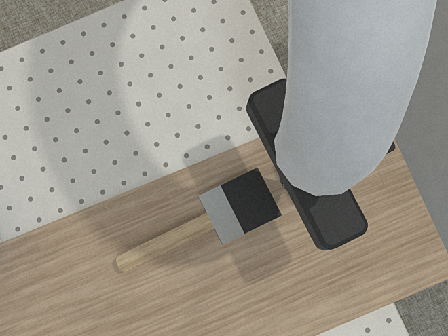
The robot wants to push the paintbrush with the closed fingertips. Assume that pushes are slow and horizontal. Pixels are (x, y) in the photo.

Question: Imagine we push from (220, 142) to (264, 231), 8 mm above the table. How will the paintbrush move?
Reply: It slides, and turns clockwise by about 35° (seen from above).
